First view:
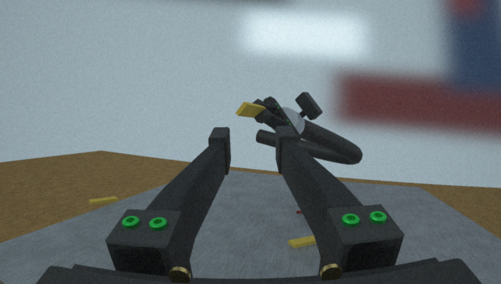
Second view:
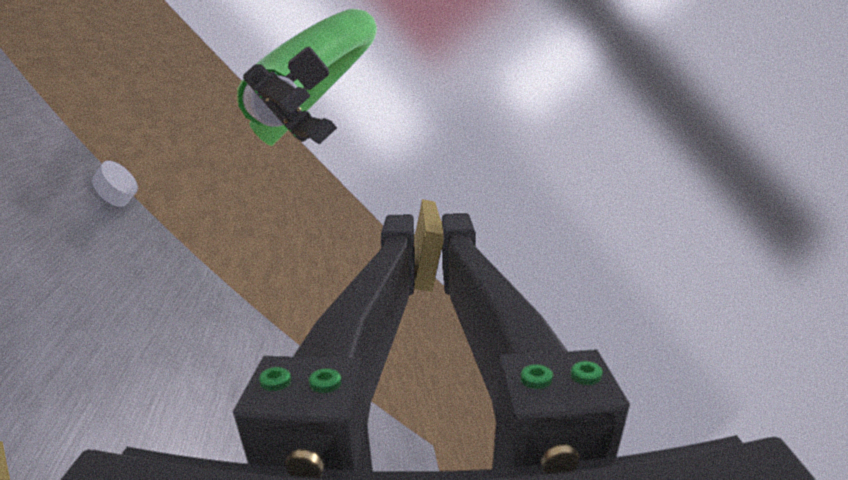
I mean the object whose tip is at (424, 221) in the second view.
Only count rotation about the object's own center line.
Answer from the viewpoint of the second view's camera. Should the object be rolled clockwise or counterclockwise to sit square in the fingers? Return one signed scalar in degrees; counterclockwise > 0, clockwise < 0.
+13
